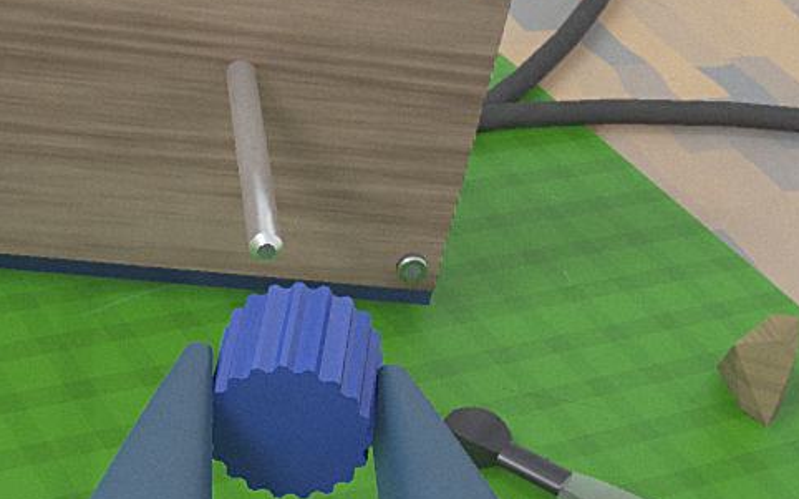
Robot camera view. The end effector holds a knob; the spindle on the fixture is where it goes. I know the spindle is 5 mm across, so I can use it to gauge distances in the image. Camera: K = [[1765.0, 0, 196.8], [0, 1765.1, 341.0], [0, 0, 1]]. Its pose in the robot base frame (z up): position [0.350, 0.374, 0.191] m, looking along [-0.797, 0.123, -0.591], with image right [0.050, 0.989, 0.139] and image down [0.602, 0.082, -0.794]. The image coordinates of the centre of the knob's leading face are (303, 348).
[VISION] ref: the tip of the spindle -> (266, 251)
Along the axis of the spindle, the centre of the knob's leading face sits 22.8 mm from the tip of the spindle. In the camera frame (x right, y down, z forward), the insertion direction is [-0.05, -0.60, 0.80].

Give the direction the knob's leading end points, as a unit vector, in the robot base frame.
[-0.98, 0.21, 0.02]
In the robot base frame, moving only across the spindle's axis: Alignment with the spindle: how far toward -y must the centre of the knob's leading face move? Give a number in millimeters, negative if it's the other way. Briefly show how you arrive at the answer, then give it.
Move to the right ≈ -3.0 mm, along [0.00, 0.96, 0.29]
Move further from the camera ≈ -1.3 mm, along [0.00, 0.29, -0.96]
y: -3.0 × 0.96 + -1.3 × 0.29 = -3.3 mm
Answer: 3.3
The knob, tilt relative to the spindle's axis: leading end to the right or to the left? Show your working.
Leading end at (303, 348)
10 mm back along its center line: (294, 393)
If it were straight, that would be at (310, 394)
The difference has a component of 15.4 px to the left
At about 7.53 px/mm, that's 15.4 / 7.53 = 2.0 mm
Its rear end leans asin(2.0 / 10) = 12° that way, so its leading end points to the right
Answer: Right
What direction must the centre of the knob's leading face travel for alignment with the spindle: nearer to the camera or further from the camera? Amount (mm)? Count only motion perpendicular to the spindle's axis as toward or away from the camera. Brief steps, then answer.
Leading end at (303, 348), spindle at (266, 251)
Gap along the axis ≈ 22.8 mm
Pushed straight on, it lands at (287, 255)
Its miss has a component of 7.2 px further from the camera
Scale that way ≈ 5.58 px/mm
Offset = 7.2 / 5.58 = 1.3 mm
Answer: 1.3 mm nearer
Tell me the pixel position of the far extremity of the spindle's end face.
(267, 258)
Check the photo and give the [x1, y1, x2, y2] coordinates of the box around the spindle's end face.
[257, 243, 275, 259]
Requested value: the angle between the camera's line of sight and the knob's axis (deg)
37
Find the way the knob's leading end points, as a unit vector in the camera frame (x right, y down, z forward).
[0.16, -0.59, 0.79]
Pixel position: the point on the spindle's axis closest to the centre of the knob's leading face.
(279, 344)
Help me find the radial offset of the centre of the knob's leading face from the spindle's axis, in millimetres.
3.3
